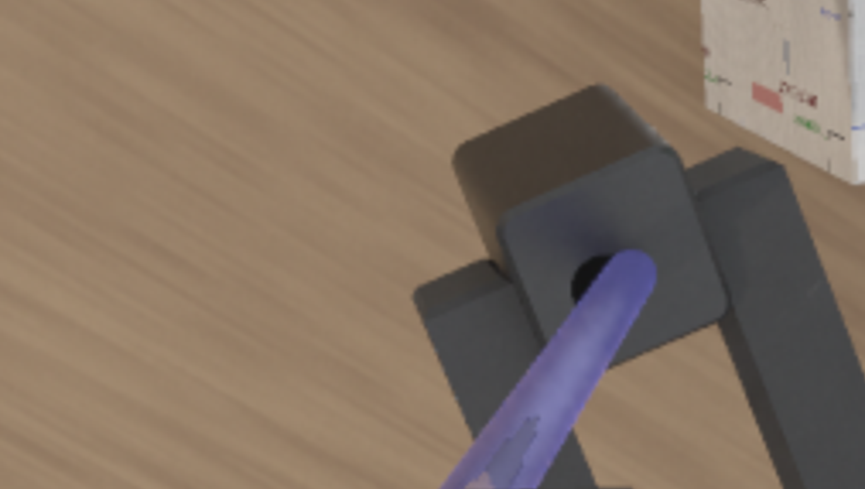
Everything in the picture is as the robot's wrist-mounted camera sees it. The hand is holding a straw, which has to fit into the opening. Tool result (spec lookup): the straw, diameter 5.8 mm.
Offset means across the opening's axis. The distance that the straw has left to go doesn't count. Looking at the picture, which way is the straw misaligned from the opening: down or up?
Up
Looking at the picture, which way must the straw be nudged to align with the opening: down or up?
Down
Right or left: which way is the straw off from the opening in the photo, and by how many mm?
Right, 3 mm
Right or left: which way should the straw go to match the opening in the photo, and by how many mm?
Left, 3 mm
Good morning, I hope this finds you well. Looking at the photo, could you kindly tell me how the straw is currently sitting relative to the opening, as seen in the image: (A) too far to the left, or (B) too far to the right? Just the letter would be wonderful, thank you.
B
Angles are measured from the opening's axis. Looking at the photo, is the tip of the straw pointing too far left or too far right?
It's pointing too far right.
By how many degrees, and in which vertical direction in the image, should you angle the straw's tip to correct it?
8° up
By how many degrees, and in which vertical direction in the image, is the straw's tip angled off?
8° down
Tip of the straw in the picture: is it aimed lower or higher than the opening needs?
lower
